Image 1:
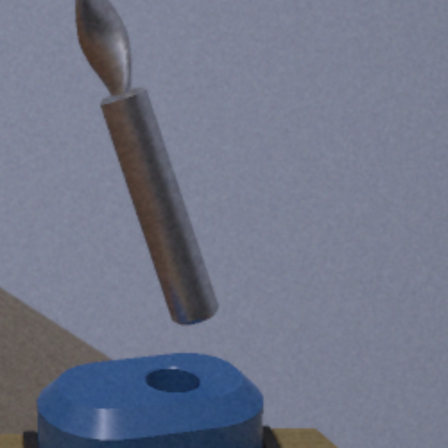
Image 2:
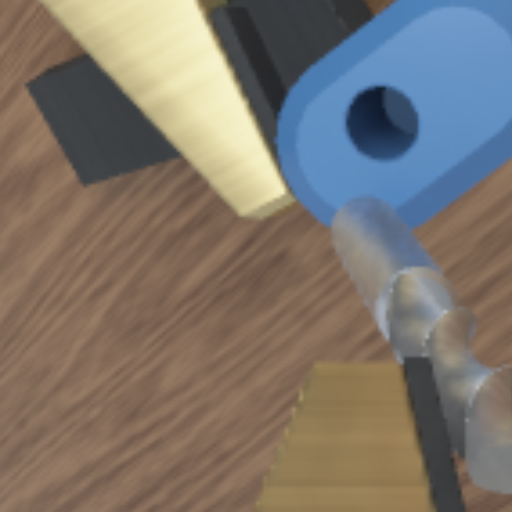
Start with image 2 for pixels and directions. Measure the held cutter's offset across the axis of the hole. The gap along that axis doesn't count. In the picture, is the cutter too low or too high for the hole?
It's too low in the picture.
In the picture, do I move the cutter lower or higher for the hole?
Move it higher in the picture.
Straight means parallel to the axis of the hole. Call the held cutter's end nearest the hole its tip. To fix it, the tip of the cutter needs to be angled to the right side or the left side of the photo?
It needs to be angled to the right side.
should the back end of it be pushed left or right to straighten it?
left
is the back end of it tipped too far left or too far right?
right
